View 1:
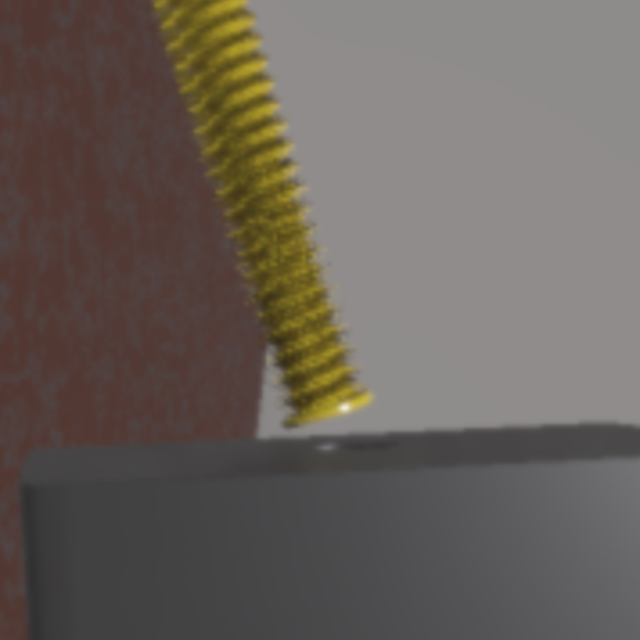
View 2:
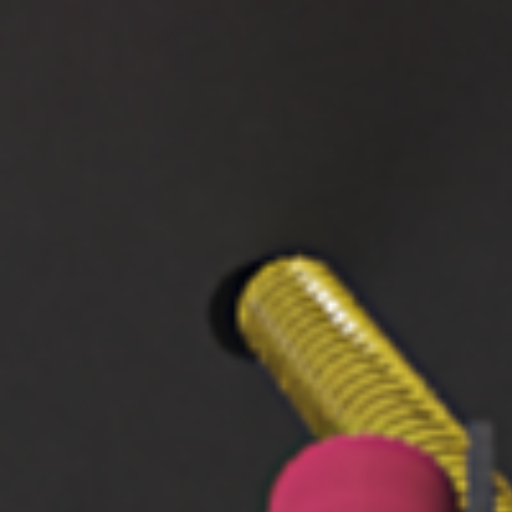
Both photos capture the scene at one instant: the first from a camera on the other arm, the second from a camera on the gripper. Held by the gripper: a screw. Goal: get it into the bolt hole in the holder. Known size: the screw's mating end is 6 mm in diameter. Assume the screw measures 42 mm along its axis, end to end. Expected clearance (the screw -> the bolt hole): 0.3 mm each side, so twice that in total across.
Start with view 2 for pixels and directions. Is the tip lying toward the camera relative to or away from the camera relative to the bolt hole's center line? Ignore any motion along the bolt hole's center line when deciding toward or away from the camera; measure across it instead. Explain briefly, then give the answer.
View 2: tip at (290,306), bolt hole at (266,313)
View 1: tip at (328,415), bolt hole at (346,446)
Let g be the gap along the axis, d the offset away from view 2's camera, and s the offset to the right in view 2
s ≈ 1.3 mm
In view 2 it looks -0.2 mm out along the axis: 0.43 g + 0.9 d - 0.01 s = -0.2
In view 1 it looks 1.9 mm out along the axis: 1.0 g + 0.05 d - 0.01 s = 1.9
Solving: g = 2.0 mm, d = -1.1 mm
Answer: toward
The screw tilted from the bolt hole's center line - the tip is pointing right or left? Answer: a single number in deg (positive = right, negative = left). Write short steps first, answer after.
Tip at (290,306)
10 mm back along its center line: (353,388)
If it were straight, that would be at (303,390)
The difference has a component of 50.5 px right
At about 19.64 px/mm, that's 50.5 / 19.64 = 2.6 mm
Its rear end leans asin(2.6 / 10) = 15° that way, so its tip points left
Answer: -15
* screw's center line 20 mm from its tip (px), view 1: (228,92)
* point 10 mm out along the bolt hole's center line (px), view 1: (340,282)
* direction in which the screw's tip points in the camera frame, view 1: [0.30, 0.94, 0.14]
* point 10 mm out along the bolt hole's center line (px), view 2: (277,396)
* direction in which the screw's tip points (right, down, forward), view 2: [-0.35, -0.40, 0.85]
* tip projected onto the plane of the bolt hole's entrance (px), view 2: (288,291)
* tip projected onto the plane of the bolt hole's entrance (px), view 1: (329,448)
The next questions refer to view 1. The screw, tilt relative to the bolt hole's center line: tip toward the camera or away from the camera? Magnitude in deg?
away, 1°
